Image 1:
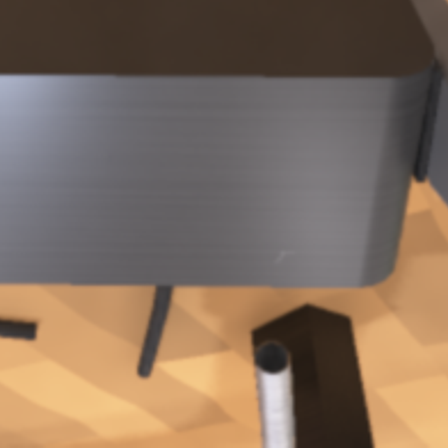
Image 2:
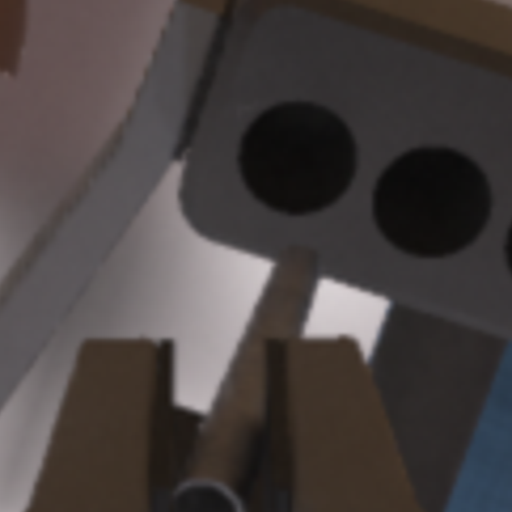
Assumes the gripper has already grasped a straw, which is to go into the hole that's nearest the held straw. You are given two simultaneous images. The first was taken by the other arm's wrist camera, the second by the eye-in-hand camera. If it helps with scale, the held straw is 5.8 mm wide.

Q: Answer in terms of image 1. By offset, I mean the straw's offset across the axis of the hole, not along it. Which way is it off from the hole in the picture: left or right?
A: Left
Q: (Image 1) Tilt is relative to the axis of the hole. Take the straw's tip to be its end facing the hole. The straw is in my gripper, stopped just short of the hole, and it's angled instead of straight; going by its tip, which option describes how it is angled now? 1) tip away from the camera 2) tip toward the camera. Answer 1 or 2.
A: 2
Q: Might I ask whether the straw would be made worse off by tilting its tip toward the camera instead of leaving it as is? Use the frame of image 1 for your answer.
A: Yes
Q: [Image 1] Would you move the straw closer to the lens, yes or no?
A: No
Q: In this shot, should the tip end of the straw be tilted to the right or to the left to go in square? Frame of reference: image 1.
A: It should be tilted to the right.
